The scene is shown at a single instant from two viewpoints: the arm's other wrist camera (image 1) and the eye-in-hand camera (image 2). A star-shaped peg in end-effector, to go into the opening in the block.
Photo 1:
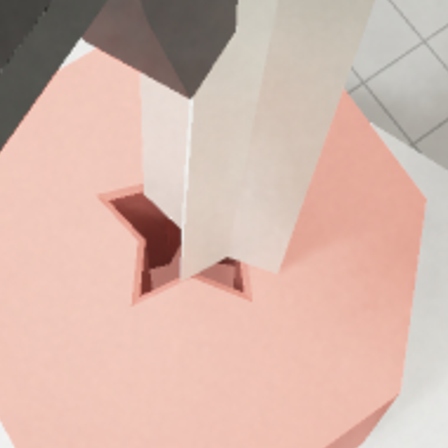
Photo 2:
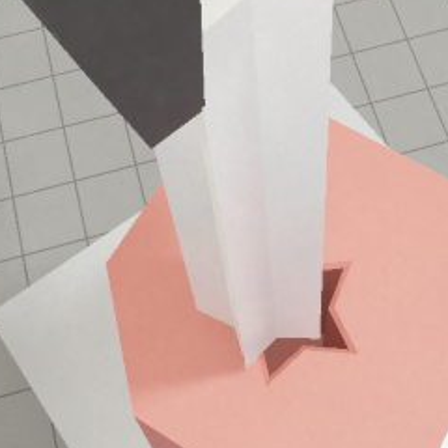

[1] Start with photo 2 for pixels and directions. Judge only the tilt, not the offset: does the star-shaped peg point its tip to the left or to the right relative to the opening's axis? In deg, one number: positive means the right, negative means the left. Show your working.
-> Tip at (262, 304)
50 mm back along its center line: (251, 193)
If it were straight, that would be at (259, 204)
The difference has a component of 8.9 px to the left
At about 6.78 px/mm, that's 8.9 / 6.78 = 1.3 mm
Its top leans asin(1.3 / 50) = 1° that way, so its tip points to the right
Answer: 1

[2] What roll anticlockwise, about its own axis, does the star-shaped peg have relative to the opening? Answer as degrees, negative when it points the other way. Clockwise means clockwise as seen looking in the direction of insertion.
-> 3

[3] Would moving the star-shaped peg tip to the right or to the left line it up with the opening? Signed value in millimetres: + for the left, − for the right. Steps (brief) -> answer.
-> Tip at (262, 304), opening at (289, 307)
Gap along the axis ≈ 0.7 mm
Pushed straight in, it lands at (262, 305)
Its miss has a component of 27.1 px to the left
Scale that way ≈ 5.31 px/mm
Offset = 27.1 / 5.31 = 5.1 mm
Answer: -5.1

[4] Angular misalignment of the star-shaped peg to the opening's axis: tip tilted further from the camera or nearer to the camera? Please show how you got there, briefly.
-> Tip at (262, 304)
50 mm back along its center line: (251, 193)
If it were straight, that would be at (259, 204)
The difference has a component of 10.7 px further from the camera
At about 6.36 px/mm, that's 10.7 / 6.36 = 1.7 mm
Its top leans asin(1.7 / 50) = 2° that way, so its tip points nearer to the camera
Answer: Nearer

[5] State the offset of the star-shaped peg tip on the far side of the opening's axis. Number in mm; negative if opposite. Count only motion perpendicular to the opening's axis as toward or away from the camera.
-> 0.2
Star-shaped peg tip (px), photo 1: (223, 212)
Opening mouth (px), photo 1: (190, 222)
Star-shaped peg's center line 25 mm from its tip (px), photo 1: (231, 162)
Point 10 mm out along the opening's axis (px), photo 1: (189, 202)
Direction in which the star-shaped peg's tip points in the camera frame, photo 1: [-0.06, 0.46, 0.89]
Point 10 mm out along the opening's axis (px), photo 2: (290, 290)
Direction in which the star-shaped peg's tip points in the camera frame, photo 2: [0.04, 0.54, 0.84]
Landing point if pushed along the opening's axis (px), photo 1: (222, 213)
